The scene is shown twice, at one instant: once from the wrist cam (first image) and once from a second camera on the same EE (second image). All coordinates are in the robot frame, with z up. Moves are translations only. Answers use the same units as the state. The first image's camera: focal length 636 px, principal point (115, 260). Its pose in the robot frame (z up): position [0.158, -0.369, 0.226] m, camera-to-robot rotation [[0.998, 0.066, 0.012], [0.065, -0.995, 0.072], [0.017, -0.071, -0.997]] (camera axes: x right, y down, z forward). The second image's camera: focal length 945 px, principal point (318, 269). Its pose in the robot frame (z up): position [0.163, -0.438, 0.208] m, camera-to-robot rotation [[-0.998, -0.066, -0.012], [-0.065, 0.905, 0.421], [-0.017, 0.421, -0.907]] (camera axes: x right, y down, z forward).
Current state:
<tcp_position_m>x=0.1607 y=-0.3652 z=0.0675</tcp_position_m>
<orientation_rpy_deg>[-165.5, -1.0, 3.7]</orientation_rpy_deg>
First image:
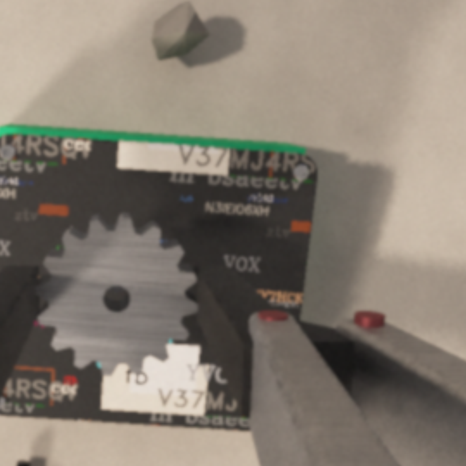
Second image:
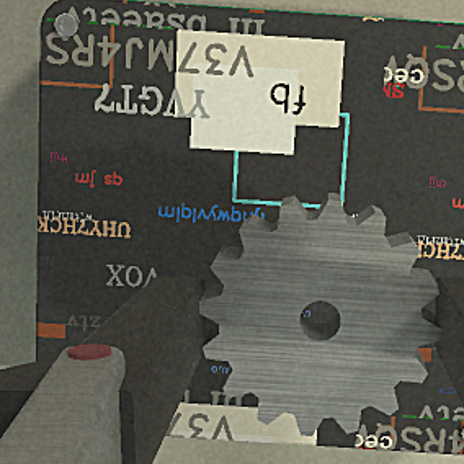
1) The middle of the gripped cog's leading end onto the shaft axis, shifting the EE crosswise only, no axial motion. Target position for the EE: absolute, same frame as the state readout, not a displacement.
x=0.1606 y=-0.3652 z=0.0675
